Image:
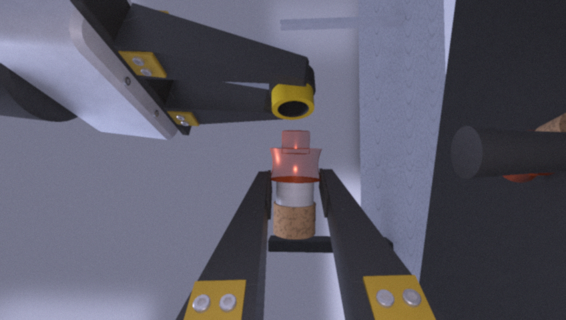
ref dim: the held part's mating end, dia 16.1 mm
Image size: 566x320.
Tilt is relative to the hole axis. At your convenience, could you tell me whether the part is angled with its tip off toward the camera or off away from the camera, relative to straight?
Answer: Toward
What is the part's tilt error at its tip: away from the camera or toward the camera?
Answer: The tip is off by 24° toward the camera.
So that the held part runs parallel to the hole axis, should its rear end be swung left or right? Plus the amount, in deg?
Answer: right, 4°
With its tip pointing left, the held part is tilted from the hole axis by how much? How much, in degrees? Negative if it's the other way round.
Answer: -4
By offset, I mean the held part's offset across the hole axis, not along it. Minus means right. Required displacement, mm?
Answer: 1.1 mm
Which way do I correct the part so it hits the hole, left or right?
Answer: left
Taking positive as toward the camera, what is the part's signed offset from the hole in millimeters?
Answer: -3.8 mm
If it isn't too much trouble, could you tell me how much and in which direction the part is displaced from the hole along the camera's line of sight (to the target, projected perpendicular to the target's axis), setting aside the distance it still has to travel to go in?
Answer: 3.8 mm away from the camera
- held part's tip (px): (296, 130)
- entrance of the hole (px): (293, 109)
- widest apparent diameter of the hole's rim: 29 px
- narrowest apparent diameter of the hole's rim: 15 px
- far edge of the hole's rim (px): (293, 116)
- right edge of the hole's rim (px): (307, 108)
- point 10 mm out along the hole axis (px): (293, 124)
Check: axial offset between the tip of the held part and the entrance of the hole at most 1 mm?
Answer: no
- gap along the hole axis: 12.0 mm
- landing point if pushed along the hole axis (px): (295, 112)
